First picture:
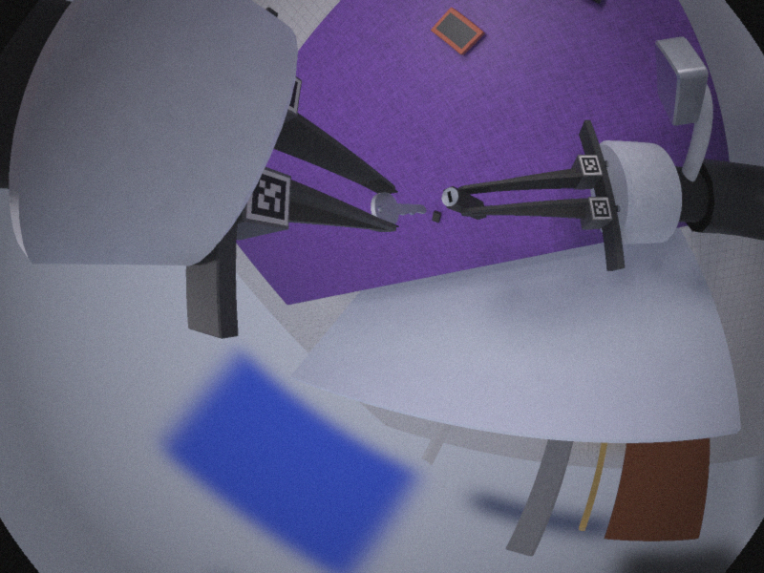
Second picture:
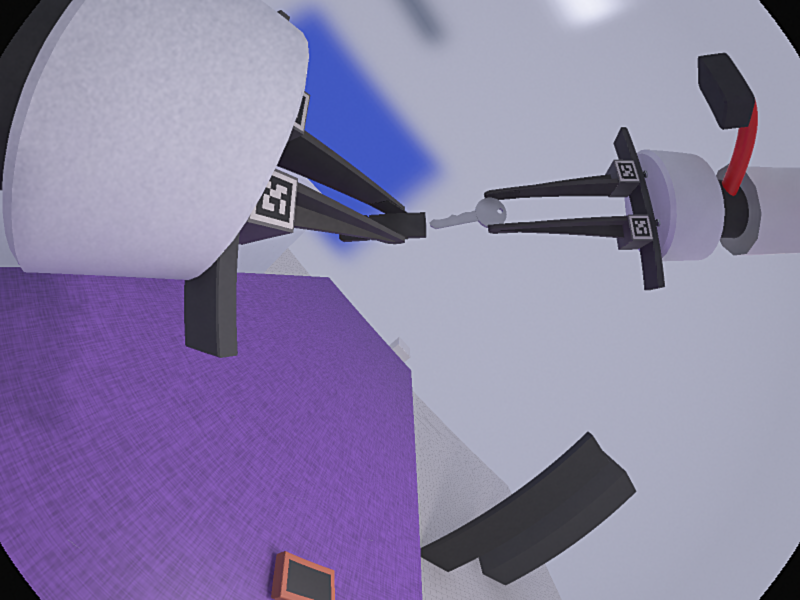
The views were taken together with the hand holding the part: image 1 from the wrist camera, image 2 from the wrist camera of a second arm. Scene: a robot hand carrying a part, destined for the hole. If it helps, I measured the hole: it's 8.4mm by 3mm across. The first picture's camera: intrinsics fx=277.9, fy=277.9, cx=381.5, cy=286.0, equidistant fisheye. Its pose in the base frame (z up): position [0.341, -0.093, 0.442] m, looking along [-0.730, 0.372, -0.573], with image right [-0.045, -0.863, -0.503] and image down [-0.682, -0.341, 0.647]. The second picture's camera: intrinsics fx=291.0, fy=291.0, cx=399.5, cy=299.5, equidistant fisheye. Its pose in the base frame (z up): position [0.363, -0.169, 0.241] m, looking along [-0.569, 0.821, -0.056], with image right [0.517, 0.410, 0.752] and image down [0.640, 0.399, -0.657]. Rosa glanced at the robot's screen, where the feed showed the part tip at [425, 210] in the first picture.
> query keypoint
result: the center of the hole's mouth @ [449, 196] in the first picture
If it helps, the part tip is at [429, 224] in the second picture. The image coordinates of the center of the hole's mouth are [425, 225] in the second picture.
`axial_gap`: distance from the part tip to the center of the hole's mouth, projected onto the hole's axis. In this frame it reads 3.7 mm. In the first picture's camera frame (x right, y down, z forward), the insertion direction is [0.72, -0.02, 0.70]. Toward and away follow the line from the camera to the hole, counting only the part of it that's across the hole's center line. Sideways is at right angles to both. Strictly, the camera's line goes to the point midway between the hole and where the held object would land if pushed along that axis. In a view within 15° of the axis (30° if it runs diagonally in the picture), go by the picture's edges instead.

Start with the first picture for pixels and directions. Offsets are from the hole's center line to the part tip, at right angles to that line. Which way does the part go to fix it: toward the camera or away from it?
Toward the camera, 14.2 mm.
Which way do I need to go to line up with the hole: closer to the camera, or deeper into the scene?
Closer to the camera.
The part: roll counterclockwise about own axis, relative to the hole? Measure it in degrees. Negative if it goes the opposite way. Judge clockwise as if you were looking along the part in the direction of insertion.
-9
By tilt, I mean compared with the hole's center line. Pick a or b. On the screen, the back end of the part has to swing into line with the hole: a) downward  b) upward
b
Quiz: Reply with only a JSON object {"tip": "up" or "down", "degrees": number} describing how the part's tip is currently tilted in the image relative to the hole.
{"tip": "up", "degrees": 8}
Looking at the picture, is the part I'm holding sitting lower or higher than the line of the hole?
lower
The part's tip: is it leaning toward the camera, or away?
away
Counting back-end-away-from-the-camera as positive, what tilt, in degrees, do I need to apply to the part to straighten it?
6 degrees
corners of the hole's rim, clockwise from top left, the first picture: [447, 192], [450, 190], [452, 201], [449, 203]
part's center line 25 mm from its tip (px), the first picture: [403, 209]
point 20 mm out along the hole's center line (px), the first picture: [433, 189]
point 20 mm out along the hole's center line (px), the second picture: [459, 224]
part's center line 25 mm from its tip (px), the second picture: [466, 217]
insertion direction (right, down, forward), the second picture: [-1.00, 0.03, 0.06]
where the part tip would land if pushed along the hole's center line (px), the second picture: [424, 224]
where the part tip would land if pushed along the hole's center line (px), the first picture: [428, 211]
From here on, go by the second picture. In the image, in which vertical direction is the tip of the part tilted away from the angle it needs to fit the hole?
Down
